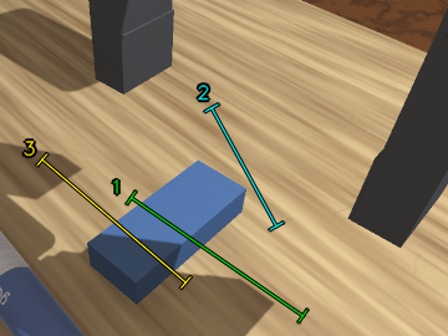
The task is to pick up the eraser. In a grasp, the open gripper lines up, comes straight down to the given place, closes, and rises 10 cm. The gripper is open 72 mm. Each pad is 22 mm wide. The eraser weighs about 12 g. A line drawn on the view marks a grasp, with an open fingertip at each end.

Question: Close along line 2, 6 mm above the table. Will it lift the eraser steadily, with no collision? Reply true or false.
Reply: false
